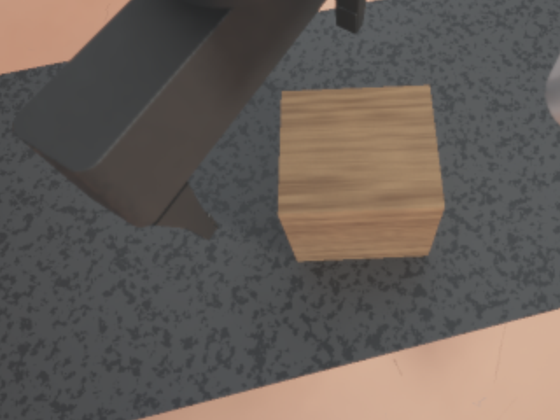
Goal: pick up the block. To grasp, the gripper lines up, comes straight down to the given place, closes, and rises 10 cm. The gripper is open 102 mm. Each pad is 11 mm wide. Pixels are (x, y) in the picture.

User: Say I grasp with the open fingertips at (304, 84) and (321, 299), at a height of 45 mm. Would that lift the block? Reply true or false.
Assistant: true
